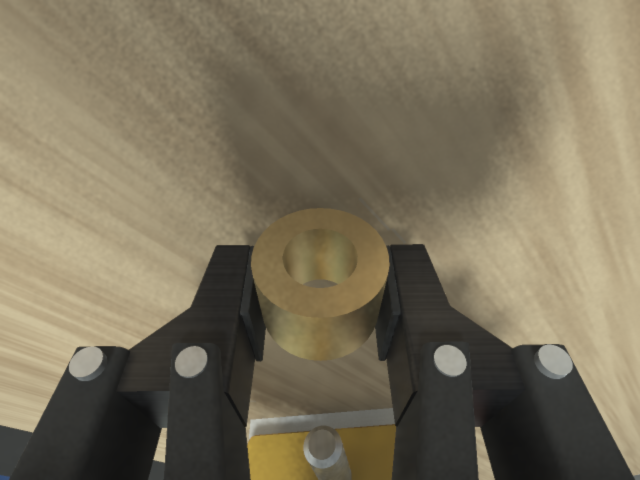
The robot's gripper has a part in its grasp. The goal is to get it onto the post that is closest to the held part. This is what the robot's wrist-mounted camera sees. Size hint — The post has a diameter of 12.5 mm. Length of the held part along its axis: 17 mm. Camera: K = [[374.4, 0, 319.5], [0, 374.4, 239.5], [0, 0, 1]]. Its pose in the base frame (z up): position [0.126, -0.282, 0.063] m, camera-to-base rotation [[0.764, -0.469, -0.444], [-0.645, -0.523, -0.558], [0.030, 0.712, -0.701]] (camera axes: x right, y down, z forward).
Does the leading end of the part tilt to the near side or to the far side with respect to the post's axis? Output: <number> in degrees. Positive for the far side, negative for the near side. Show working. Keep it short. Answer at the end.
Leading end at [320, 305]
10 mm back along its center line: [320, 277]
If it were straight, that would be at [313, 275]
The difference has a component of 4.2 px to the near side
At about 4.13 px/mm, that's 4.2 / 4.13 = 1.0 mm
Its tail end leans asin(1.0 / 10) = 6° that way, so its leading end points to the far side
Final answer: 6
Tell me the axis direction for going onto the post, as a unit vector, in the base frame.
[-0.53, -0.85, 0.00]
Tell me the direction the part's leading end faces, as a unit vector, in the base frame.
[-0.64, -0.77, -0.07]
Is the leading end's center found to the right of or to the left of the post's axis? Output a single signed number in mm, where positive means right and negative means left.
10.4
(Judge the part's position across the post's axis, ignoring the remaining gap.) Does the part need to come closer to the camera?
Yes.
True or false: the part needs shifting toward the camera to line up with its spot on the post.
True
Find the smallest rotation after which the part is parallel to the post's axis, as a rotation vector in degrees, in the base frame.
[-3, 2, 8]
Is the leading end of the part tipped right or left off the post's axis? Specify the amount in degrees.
6° left
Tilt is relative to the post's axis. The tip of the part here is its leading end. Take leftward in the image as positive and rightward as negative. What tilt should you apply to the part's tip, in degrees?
-6°
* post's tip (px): [321, 444]
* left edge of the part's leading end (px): [264, 321]
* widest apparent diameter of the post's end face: 30 px
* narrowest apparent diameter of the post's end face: 27 px
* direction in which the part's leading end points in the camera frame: [0.00, 0.65, 0.76]
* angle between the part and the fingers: 90°
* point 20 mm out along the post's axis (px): [312, 422]
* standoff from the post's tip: 63.7 mm
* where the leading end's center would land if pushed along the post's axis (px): [346, 415]
